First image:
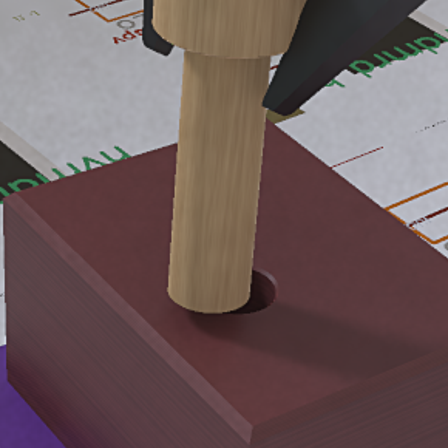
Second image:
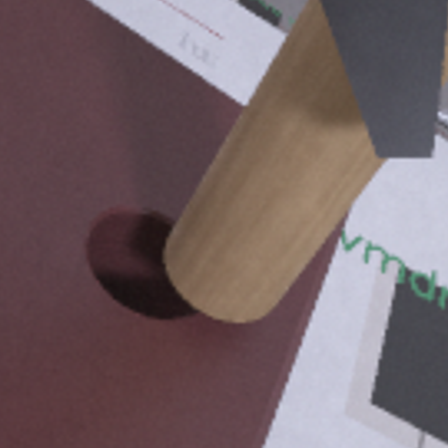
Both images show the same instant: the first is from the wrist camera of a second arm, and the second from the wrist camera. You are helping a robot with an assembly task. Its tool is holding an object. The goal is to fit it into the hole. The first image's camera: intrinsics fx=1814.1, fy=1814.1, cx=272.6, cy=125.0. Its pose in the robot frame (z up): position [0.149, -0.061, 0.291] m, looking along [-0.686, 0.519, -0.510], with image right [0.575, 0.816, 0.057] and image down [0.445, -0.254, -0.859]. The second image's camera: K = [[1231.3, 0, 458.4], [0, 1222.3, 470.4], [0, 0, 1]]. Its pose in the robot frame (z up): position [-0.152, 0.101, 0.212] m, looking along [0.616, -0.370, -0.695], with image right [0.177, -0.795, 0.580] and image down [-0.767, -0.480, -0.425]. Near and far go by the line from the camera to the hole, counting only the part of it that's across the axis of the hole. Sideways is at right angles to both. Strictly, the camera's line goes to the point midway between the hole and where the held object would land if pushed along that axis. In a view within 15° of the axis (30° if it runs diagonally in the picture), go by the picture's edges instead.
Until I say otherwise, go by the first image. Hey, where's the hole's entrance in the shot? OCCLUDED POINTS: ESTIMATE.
(235, 287)
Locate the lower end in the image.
(208, 291)
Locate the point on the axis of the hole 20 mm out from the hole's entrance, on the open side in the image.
(241, 190)
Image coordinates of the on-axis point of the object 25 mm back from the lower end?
(219, 158)
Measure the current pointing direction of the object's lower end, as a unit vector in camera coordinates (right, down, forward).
[-0.08, 0.90, 0.42]
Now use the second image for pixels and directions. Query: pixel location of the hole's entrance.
(150, 262)
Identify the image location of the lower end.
(224, 268)
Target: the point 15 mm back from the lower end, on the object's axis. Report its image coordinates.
(276, 191)
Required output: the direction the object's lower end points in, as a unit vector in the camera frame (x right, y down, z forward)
[-0.50, 0.41, 0.76]
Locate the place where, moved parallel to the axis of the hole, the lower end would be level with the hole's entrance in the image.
(212, 283)
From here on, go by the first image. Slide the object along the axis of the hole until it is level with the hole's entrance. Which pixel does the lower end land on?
(208, 306)
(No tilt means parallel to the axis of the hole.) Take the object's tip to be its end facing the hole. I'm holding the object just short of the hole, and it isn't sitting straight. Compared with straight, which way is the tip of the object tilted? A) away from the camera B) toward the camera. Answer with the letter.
B
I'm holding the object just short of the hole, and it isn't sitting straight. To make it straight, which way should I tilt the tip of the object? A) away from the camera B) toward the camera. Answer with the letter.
A
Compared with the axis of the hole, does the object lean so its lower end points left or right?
left
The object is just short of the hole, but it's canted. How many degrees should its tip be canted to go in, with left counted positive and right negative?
-2°
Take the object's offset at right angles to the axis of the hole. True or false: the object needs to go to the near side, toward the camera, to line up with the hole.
False
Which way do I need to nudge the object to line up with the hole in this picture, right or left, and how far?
Right, 5 mm
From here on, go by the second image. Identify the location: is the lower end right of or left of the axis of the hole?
right
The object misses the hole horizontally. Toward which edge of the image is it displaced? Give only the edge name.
right
